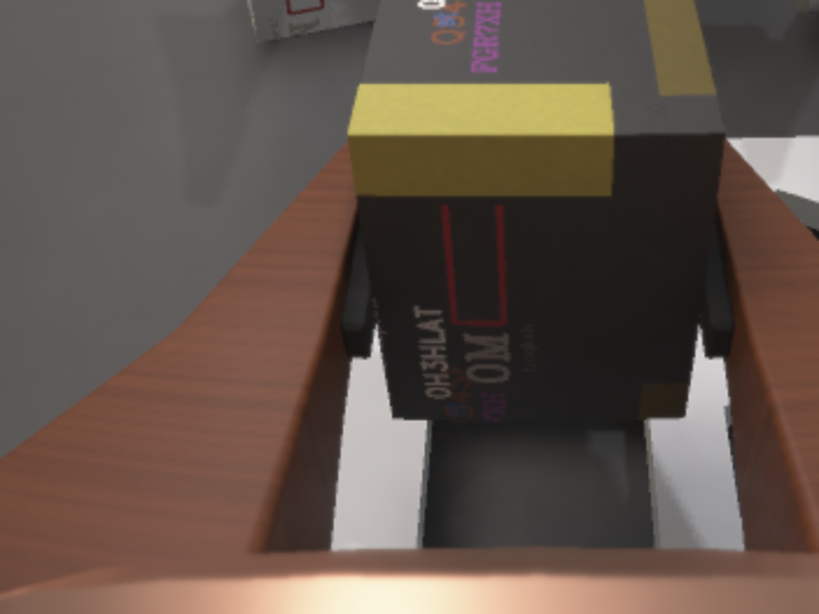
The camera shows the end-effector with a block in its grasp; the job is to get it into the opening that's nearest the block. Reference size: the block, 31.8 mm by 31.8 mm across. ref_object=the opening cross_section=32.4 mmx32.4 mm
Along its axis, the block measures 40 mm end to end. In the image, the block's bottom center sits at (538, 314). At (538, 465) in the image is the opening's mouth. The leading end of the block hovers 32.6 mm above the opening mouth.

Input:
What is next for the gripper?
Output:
It's lined up and straight, so push it straight in.
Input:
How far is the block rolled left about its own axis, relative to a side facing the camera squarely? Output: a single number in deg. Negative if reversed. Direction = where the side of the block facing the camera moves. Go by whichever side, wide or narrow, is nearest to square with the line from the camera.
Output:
0
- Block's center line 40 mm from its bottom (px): (536, 33)
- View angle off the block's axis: 42 deg
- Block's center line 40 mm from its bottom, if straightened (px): (538, 33)
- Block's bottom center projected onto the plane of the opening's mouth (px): (538, 464)
